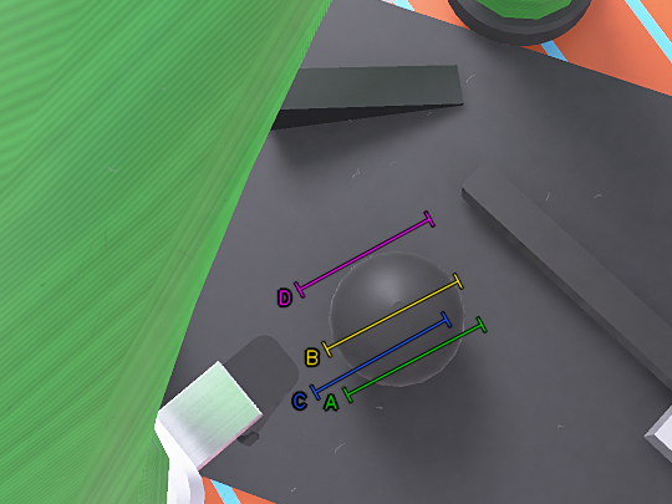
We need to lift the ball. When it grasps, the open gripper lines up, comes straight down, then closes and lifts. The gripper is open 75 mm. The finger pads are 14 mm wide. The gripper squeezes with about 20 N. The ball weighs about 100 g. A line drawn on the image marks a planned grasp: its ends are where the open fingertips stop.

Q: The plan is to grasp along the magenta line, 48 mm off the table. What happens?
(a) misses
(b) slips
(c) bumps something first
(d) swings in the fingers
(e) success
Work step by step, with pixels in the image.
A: Open fingertips: [299, 289] and [429, 219]
Way in: clear.
The fingers overlap it by 7 mm from their tips.
They meet a corner or a slope.
That's too steep for friction to hold.
Answer: b
